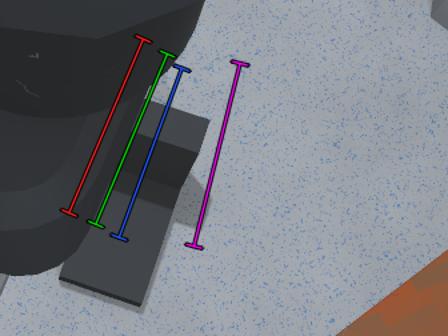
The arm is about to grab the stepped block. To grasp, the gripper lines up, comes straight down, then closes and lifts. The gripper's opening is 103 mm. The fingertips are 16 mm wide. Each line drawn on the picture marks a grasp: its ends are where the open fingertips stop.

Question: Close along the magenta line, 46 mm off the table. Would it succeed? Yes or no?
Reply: No
